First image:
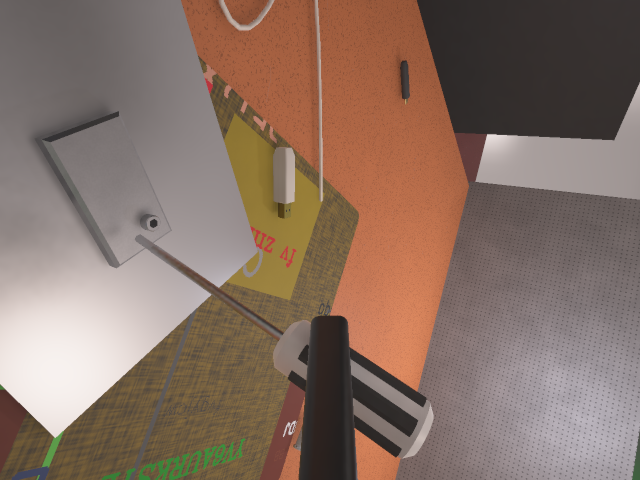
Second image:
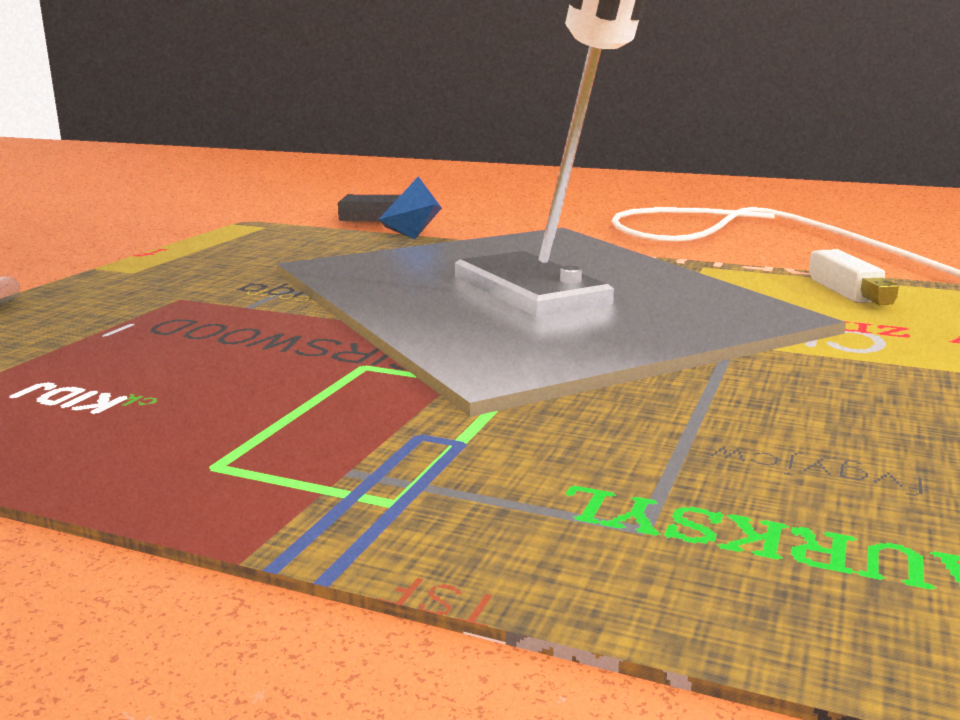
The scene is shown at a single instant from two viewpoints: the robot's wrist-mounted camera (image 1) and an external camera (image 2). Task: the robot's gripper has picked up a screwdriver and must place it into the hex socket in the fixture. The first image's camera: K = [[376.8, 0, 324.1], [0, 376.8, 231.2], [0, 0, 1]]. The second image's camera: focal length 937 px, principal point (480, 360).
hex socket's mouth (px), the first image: (153, 223)
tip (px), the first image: (137, 237)
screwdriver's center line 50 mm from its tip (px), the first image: (222, 296)
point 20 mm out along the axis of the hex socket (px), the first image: (181, 230)
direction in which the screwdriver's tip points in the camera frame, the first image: [-0.83, -0.48, 0.27]
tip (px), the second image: (543, 260)
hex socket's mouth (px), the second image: (571, 268)
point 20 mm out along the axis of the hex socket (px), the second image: (572, 214)
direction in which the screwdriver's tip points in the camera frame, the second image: [-0.16, 0.76, 0.63]
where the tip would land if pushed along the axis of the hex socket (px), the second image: (543, 271)
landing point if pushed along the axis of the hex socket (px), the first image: (132, 235)
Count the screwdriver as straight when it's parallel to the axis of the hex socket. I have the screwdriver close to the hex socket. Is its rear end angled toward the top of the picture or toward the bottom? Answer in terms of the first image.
Bottom
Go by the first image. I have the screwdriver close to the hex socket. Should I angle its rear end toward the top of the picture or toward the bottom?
Top
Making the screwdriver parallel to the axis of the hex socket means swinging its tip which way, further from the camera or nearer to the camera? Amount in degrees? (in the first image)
further, 16 degrees
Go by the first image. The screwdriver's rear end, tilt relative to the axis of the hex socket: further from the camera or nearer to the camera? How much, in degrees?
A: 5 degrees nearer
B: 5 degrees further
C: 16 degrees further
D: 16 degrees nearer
C
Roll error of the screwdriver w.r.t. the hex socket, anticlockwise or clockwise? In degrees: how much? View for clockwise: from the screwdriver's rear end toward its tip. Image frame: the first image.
Can't tell exactly from this view: probably between 19 degrees clockwise and 9 degrees anticlockwise. I'd look again from closer, or from another side.
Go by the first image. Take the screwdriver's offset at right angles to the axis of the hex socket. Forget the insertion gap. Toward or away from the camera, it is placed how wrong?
Too much toward the camera
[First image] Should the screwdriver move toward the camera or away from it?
away
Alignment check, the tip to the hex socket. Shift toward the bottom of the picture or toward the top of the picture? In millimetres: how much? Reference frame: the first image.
up, 8.3 mm
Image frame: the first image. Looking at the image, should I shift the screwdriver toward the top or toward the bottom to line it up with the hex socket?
Shift it toward the top of the image.
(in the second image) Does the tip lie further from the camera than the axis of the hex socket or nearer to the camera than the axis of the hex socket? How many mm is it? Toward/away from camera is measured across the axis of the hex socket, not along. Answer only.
nearer, 6.0 mm
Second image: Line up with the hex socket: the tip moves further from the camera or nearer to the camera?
further
